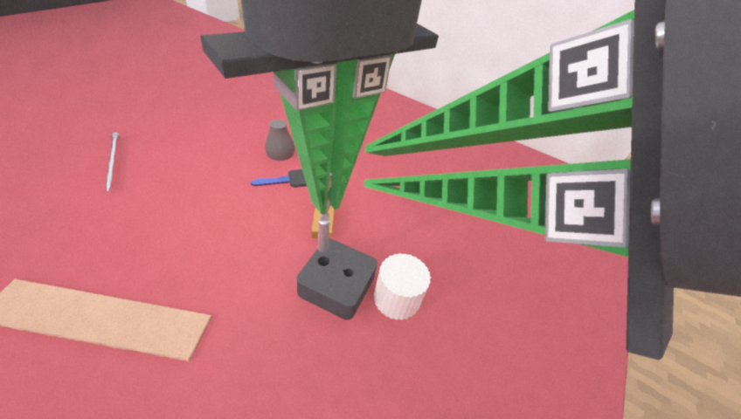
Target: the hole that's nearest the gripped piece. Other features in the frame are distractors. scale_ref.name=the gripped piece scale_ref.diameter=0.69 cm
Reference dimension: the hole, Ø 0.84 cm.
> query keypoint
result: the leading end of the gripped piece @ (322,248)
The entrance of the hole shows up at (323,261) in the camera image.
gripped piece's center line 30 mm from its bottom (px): (324,219)
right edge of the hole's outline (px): (329,261)
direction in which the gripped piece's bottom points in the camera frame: [-0.13, 0.69, 0.71]
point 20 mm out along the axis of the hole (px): (324,242)
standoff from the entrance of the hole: 9.2 mm
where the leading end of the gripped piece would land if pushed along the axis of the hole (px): (322,257)
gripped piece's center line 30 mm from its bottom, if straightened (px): (323,218)

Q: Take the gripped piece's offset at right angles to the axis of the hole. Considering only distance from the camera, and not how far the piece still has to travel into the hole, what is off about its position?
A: It is too far from the camera

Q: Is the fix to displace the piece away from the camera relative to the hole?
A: No
